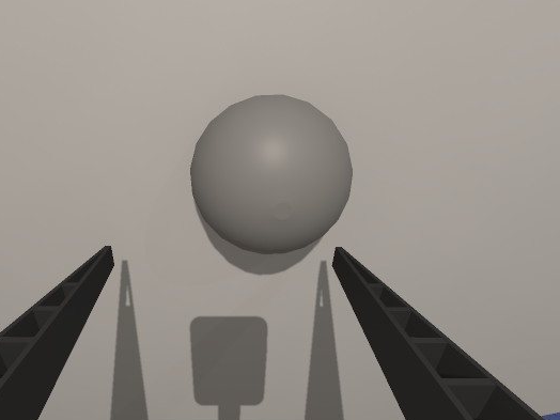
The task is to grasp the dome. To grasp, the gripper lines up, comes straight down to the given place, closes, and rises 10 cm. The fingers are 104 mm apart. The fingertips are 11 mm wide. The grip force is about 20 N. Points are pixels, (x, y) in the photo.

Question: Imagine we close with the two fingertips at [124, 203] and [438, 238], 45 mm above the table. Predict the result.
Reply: The fingers miss it, and close on air.
